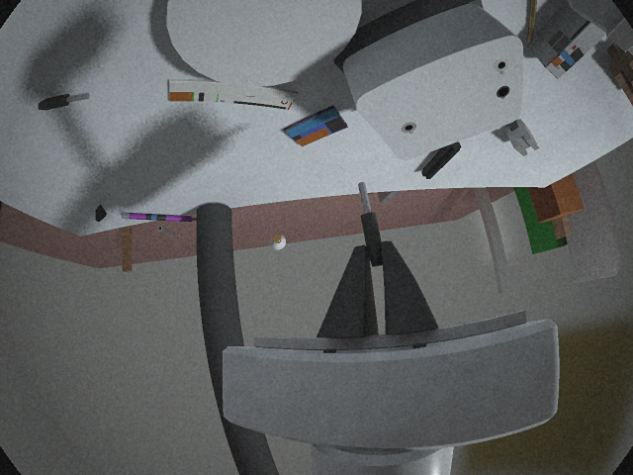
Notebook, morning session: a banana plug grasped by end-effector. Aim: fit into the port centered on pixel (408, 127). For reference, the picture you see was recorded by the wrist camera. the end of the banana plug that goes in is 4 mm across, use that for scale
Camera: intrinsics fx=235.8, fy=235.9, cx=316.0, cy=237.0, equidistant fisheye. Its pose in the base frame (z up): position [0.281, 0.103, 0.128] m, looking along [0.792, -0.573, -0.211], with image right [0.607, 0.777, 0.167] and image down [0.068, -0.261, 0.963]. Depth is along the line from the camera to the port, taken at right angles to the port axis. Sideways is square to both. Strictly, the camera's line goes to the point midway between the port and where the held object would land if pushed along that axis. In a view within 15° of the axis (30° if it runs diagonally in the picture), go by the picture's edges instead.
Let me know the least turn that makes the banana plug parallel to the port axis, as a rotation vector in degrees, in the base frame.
[-2, -4, 0]
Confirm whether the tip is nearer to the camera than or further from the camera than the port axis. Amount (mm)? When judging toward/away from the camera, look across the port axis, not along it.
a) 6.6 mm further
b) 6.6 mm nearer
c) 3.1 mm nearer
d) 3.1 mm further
a
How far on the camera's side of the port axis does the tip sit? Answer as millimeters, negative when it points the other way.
-6.6
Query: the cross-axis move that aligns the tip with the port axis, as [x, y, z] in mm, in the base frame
[1.9, 34.5, 0.2]
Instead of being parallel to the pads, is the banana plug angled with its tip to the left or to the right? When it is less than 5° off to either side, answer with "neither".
neither
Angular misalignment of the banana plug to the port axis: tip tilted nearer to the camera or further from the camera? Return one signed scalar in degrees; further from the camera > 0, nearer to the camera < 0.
-4.5
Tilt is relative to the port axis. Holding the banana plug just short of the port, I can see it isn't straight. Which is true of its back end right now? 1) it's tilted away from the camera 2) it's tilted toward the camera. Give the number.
1
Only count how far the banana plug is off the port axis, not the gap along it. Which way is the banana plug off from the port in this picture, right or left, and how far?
Left, 33.9 mm
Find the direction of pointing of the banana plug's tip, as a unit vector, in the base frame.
[0.01, 0.03, -1.00]
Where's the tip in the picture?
(361, 183)
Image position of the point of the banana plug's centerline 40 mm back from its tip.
(376, 257)
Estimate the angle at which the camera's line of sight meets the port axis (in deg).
52.7°
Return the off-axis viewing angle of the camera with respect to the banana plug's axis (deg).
67.0°
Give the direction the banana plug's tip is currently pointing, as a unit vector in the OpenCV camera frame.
[-0.14, -0.97, 0.21]
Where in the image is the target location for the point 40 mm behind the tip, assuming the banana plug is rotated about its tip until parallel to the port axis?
(375, 256)
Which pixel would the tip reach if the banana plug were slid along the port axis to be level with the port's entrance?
(353, 150)
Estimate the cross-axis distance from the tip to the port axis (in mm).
34.5 mm
